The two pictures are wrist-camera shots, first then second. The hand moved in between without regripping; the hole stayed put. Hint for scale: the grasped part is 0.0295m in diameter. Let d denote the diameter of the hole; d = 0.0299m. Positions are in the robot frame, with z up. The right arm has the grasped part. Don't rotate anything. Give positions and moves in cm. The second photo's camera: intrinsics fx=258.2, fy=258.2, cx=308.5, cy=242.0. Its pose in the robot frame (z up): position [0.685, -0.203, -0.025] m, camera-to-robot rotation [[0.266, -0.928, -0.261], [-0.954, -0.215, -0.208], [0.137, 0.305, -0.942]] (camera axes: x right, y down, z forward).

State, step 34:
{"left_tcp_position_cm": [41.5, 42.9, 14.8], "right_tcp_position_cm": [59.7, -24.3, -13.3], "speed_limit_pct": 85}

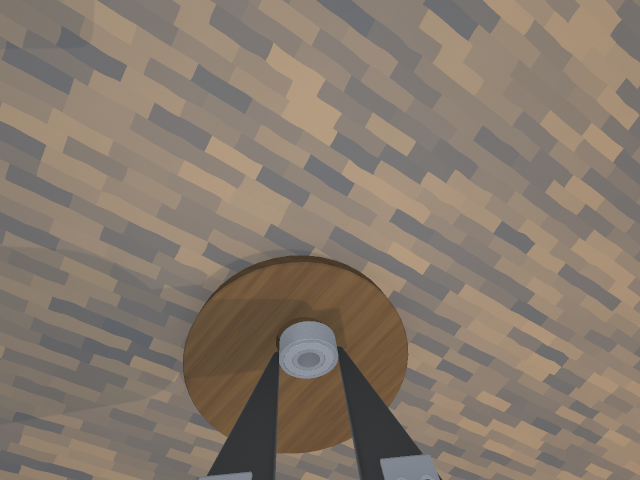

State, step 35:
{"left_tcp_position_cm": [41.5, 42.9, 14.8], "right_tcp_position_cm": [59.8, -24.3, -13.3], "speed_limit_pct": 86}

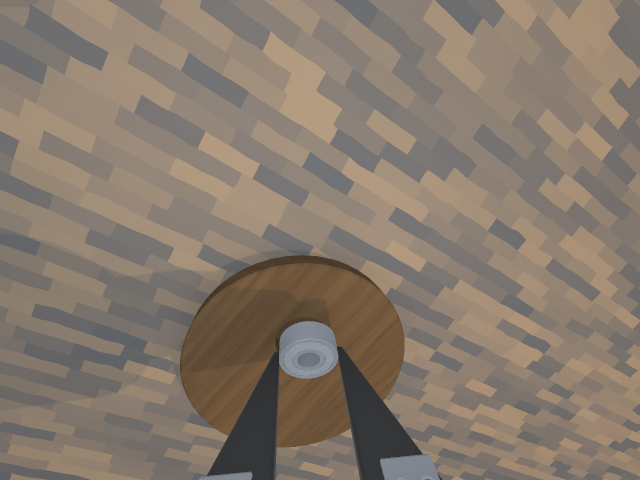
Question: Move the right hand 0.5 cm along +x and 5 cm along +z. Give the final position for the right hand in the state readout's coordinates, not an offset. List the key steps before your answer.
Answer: Now at [59.8, -24.3, -13.3]
Move by [0.5, 0.0, 5.0]
x: 59.8 + 0.5 = 60.3
y: -24.3 + 0.0 = -24.3
z: -13.3 + 5.0 = -8.3
So: [60.3, -24.3, -8.3]
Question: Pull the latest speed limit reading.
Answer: 86%
